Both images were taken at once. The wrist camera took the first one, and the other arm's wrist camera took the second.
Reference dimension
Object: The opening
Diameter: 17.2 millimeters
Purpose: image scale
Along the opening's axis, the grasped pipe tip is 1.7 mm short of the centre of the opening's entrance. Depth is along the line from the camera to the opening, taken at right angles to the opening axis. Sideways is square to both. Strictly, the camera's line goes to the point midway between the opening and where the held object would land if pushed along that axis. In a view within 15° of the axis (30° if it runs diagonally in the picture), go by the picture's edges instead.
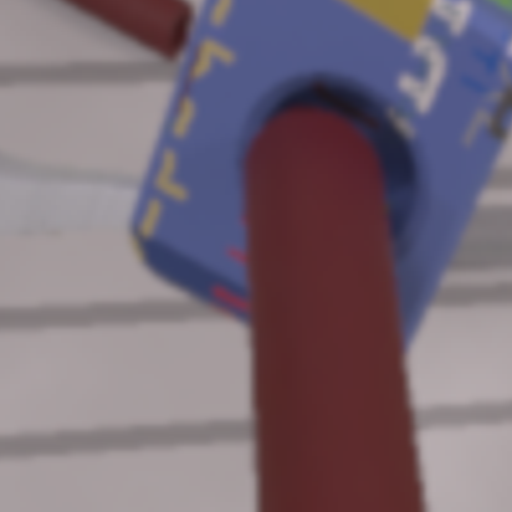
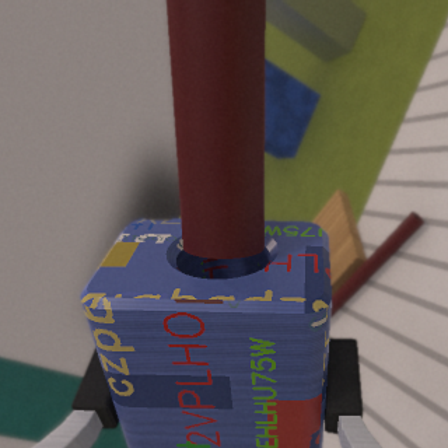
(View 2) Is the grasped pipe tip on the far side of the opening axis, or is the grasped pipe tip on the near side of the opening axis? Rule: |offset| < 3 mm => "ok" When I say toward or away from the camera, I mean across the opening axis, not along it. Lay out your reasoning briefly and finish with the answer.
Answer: View 2: tip at [224, 246], opening at [223, 250]
View 1: tip at [313, 181], opening at [334, 180]
Let g be the gap along the axis, d the offset away from view 2's camera, and s the offset to the right in view 2
s ≈ 0.2 mm
In view 2 it looks 0.6 mm out along the axis: 0.88 g + 0.47 d = 0.6
In view 1 it looks -1.8 mm across the axis (right is positive): 0.98 d + 0.19 s = -1.8
Solving: g = 1.7 mm, d = -1.9 mm
=> ok
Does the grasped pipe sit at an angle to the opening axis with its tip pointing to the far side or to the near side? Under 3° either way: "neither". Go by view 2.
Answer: near side
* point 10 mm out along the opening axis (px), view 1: [320, 214]
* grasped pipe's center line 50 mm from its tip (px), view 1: [337, 454]
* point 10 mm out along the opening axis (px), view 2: [218, 197]
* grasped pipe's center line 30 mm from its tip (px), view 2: [218, 52]
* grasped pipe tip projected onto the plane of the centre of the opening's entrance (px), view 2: [224, 255]
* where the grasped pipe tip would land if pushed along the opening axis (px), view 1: [315, 176]
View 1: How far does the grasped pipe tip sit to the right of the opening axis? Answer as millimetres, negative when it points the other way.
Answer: -1.8
